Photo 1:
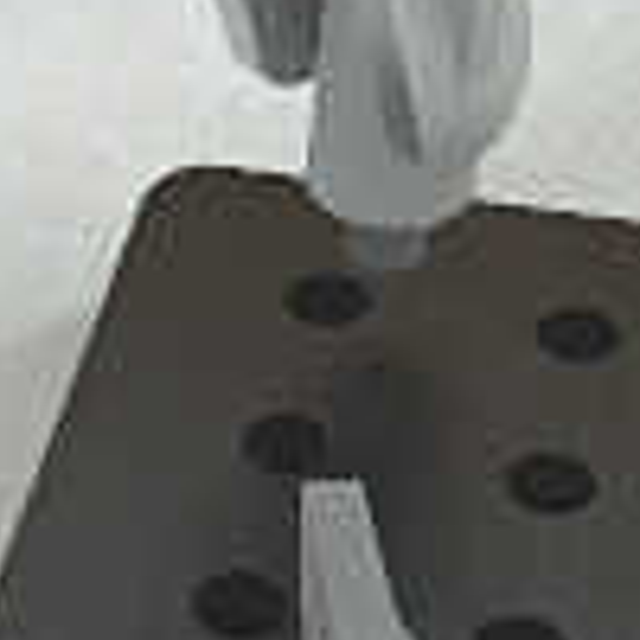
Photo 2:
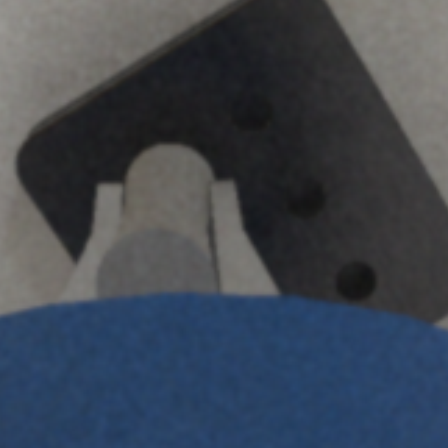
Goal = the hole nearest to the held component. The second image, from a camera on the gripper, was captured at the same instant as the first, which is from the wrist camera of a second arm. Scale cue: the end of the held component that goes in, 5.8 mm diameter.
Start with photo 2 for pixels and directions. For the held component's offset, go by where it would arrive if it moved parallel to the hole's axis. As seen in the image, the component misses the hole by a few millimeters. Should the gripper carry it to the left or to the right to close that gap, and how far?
To the left, 4 mm
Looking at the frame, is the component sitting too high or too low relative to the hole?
Too high
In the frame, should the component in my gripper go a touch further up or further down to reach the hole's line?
down
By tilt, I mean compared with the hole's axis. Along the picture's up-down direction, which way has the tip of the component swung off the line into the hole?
Downward
